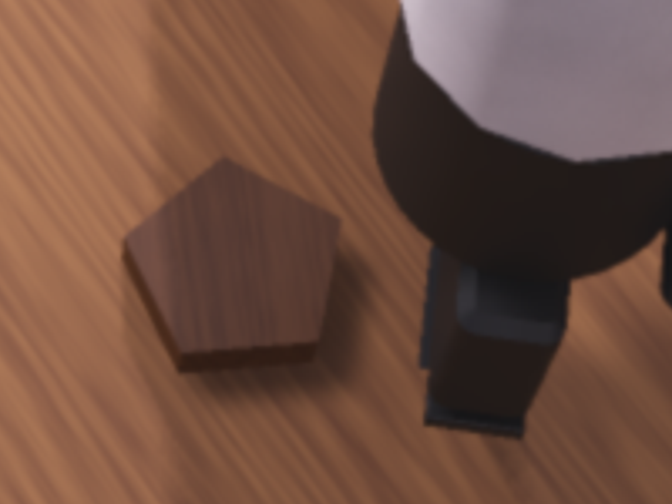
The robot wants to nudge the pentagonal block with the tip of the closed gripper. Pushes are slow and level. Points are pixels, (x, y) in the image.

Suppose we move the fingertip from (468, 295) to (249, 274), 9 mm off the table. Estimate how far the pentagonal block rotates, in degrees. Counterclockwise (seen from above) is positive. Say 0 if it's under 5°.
0
